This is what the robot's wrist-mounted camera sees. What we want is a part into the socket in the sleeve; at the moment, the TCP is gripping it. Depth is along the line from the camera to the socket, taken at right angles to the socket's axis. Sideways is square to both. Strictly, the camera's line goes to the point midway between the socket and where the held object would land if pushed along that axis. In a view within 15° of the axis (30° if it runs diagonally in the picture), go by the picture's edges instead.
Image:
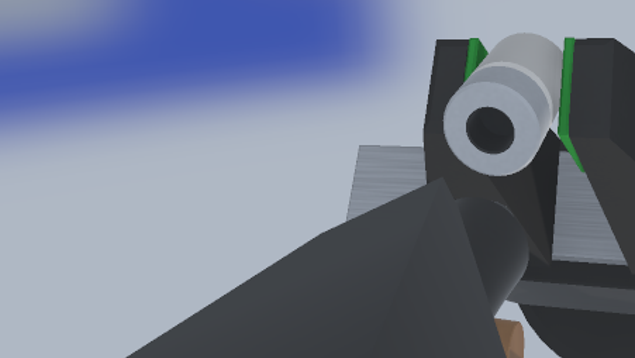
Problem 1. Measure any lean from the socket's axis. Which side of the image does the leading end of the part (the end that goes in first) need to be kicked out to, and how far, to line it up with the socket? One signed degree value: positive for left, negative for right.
3°

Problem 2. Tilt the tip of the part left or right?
Left

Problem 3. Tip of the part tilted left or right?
Right

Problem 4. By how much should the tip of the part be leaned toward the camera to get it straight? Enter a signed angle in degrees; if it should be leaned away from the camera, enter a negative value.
3°

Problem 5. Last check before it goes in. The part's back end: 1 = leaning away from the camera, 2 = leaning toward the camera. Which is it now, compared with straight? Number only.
2

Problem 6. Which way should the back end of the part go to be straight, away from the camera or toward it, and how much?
Away from the camera, 3 degrees.

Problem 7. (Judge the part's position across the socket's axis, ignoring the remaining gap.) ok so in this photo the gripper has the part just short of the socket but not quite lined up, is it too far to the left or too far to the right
too far to the right

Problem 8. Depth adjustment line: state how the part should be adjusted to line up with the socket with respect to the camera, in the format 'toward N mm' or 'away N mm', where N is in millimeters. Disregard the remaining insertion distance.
toward 2.0 mm
